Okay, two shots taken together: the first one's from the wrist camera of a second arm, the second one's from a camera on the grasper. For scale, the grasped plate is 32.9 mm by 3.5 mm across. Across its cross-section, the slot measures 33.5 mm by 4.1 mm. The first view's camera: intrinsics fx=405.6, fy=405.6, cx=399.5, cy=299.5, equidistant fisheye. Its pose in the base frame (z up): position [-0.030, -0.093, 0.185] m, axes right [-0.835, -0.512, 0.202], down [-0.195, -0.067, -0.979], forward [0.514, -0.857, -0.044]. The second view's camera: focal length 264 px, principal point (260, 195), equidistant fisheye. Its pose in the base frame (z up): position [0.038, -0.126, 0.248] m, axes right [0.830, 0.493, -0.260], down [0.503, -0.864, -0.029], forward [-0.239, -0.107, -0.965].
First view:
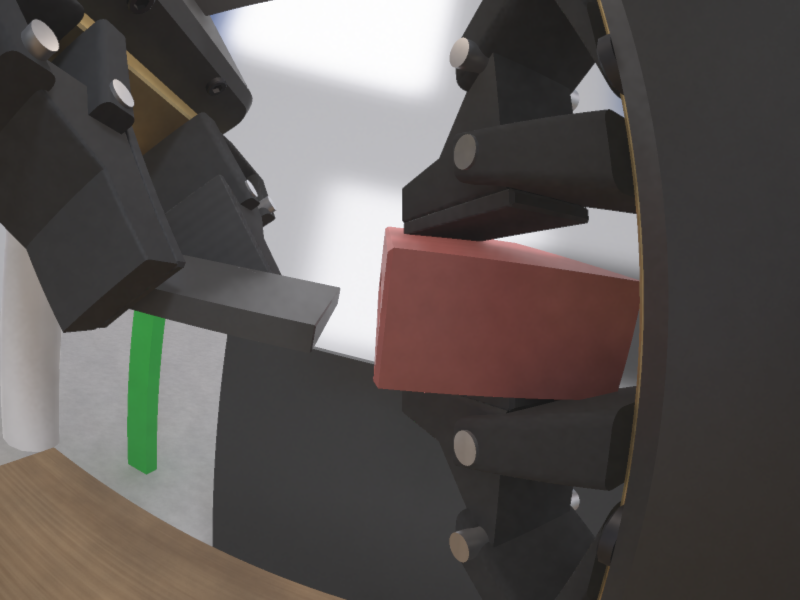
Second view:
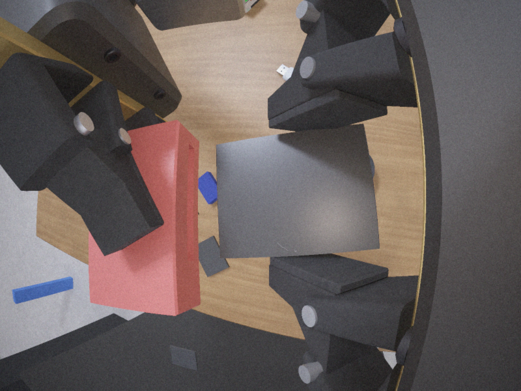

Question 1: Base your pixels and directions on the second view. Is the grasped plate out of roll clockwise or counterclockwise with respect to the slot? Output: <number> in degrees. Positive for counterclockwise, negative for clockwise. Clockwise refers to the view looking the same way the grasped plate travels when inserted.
3
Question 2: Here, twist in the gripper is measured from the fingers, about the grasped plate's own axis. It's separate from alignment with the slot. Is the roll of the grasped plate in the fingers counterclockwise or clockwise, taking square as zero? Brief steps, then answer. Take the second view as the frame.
Across its leading end, its midline runs from (218, 146) to (222, 258)
Square in the fingers, that would run from (214, 144) to (225, 256)
So it's rolled about 9° clockwise
So: Clockwise
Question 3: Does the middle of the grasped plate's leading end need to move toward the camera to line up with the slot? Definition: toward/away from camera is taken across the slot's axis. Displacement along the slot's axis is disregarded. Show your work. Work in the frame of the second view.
The second view: leading end at (219, 200), slot at (190, 201)
The first view: leading end at (329, 312), slot at (379, 293)
Let g be the gap along the axis, d the offset away from the second view's camera, and s the offset downward in the second view
s ≈ 0.5 mm
In the second view it looks 8.5 mm out along the axis: 0.91 g + 0.42 d = 8.5
In the first view it looks 3.7 mm across the axis (down is positive): 1.0 d + 0.01 s = 3.7
Solving: g = 7.6 mm, d = 3.7 mm
So: Yes
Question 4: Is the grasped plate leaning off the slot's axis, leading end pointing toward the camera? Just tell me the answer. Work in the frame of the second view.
No
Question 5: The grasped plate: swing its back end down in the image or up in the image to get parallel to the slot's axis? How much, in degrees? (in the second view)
1° down
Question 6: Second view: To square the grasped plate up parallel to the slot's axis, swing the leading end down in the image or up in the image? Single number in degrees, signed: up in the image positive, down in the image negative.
1
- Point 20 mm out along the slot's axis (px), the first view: (255, 280)
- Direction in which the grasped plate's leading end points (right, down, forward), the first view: [0.98, 0.20, 0.09]
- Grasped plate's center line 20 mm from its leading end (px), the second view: (288, 193)
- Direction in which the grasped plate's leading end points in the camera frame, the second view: [-0.96, 0.10, 0.26]
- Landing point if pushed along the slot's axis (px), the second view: (195, 202)
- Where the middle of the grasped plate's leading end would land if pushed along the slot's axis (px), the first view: (377, 317)
